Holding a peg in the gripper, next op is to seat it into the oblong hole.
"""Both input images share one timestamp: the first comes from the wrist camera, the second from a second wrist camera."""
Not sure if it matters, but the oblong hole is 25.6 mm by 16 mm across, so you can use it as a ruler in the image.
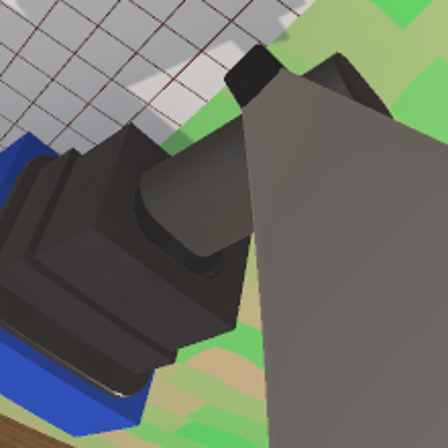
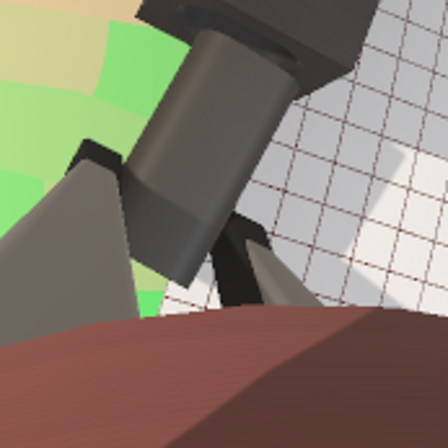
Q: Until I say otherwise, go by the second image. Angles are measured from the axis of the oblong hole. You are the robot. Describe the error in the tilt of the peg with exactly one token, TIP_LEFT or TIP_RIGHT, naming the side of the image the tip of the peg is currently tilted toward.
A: TIP_RIGHT
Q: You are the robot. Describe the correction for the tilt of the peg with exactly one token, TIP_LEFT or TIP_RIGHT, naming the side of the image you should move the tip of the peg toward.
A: TIP_LEFT
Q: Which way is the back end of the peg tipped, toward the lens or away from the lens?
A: Away from the lens
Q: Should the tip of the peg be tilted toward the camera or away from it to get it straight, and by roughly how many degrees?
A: Away from the camera, 5°
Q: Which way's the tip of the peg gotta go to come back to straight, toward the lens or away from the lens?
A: Away
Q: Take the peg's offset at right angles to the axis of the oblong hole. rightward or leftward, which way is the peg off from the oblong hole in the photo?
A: rightward
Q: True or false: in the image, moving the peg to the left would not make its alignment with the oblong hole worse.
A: True
